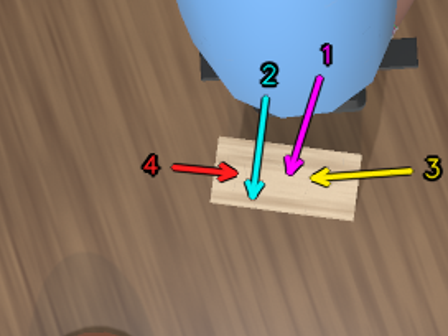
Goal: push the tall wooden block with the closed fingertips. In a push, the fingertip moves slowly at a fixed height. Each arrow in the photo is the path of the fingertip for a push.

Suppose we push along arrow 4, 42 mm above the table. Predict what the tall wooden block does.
It slides along with almost no turn.
